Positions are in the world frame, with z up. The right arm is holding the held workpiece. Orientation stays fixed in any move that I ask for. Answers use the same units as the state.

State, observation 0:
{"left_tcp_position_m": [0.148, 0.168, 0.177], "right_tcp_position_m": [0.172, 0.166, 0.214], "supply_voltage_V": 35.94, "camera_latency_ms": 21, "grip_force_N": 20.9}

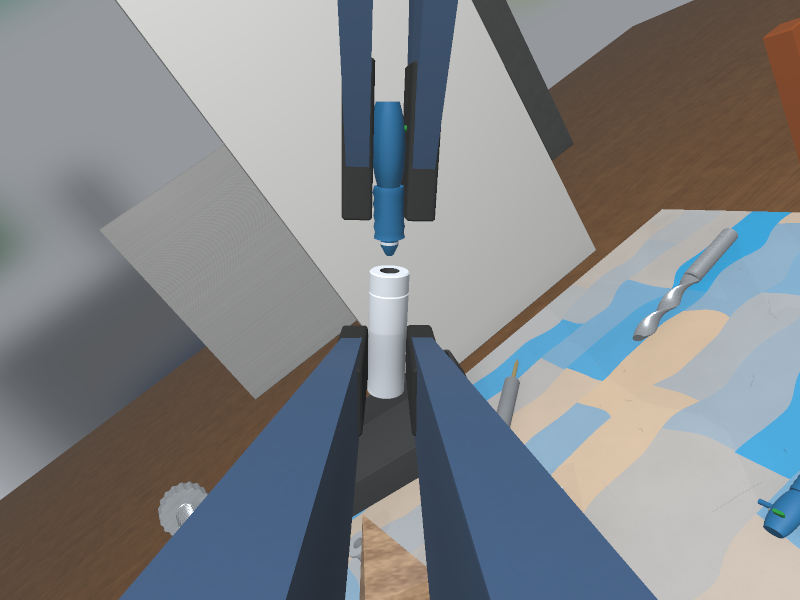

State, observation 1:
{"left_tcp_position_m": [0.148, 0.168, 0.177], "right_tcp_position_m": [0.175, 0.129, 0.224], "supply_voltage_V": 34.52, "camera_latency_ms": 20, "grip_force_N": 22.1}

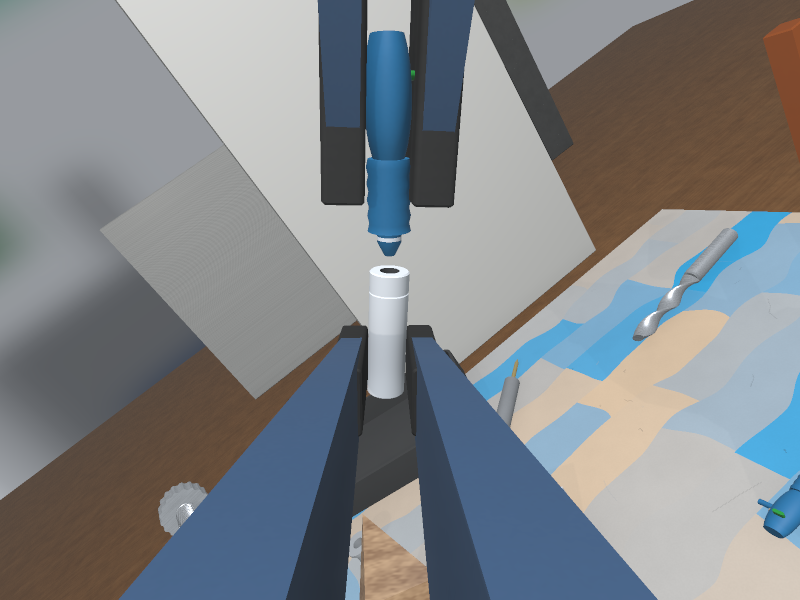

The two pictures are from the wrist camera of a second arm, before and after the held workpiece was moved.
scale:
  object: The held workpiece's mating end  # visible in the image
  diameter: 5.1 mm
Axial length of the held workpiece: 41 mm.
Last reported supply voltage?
34.52 V
